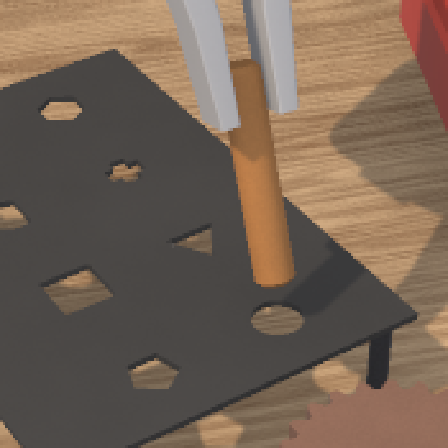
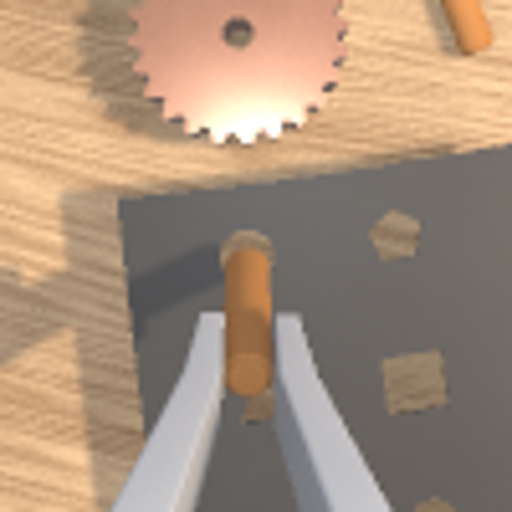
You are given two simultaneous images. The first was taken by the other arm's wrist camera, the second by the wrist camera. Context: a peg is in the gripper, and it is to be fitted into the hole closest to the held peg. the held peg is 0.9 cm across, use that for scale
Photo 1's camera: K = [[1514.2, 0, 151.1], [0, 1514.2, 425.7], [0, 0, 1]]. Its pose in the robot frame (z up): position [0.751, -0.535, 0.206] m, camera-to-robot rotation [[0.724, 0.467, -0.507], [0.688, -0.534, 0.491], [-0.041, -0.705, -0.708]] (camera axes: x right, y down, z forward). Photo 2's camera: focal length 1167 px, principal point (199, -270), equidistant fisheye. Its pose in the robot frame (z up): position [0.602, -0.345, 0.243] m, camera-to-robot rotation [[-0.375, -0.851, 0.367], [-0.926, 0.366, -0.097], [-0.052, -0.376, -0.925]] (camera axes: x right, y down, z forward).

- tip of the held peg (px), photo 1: (275, 281)
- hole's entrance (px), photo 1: (277, 317)
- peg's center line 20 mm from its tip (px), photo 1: (261, 196)
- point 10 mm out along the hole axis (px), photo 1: (278, 283)
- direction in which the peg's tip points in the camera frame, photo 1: [0.20, 0.87, 0.44]
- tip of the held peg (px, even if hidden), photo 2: (246, 265)
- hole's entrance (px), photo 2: (247, 257)
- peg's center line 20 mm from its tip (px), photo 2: (247, 306)
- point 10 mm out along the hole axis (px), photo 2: (246, 260)
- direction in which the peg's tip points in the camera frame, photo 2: [0.03, 0.04, 1.00]
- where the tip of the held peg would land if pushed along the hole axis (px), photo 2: (247, 262)
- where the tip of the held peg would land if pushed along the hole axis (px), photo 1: (275, 314)
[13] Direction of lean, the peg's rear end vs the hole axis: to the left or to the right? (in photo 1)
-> left
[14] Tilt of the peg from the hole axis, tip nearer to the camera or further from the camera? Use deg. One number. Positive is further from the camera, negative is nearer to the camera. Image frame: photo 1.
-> -17
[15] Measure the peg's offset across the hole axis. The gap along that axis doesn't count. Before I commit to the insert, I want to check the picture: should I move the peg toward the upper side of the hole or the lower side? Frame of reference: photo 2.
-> Move it toward the upper side in the picture.
